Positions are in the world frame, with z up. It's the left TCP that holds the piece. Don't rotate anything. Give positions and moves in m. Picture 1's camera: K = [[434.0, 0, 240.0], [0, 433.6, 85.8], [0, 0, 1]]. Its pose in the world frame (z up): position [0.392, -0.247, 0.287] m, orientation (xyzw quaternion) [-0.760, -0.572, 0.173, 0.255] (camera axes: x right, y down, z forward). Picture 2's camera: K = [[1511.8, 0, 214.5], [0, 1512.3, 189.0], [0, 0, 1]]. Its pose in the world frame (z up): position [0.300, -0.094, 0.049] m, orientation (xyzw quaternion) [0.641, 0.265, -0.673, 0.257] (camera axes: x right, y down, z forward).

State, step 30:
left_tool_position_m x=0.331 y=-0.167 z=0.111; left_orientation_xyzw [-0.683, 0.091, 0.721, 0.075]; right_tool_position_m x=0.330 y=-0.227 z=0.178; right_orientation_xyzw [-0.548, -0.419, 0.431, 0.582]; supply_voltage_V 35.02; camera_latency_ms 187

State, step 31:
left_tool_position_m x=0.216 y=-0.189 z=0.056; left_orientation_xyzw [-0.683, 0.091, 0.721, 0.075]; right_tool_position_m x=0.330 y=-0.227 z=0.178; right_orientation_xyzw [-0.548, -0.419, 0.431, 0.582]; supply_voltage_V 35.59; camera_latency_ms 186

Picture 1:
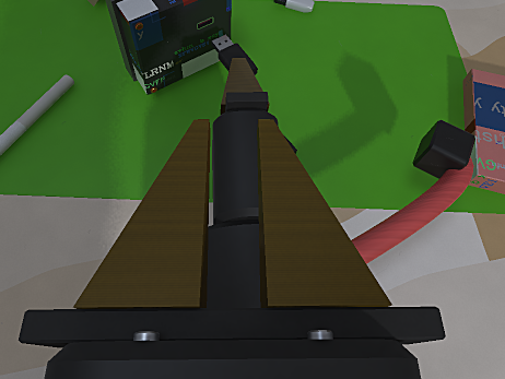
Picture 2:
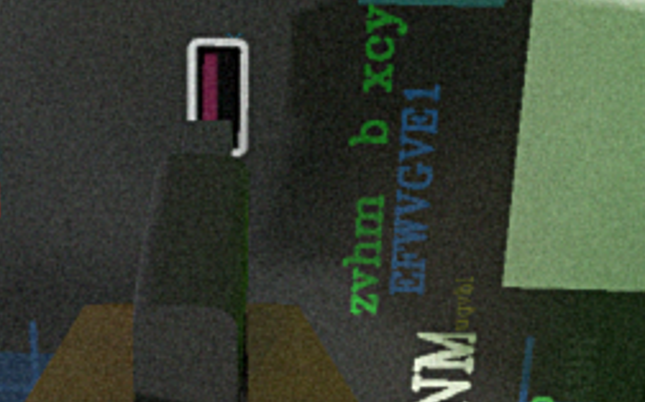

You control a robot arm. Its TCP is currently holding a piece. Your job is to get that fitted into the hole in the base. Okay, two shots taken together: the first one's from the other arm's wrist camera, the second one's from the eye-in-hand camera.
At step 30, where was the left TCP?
x=0.331 y=-0.167 z=0.111

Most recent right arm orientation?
[-0.548, -0.419, 0.431, 0.582]

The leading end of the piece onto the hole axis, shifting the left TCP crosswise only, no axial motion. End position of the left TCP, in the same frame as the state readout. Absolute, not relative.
x=0.216 y=-0.189 z=0.056
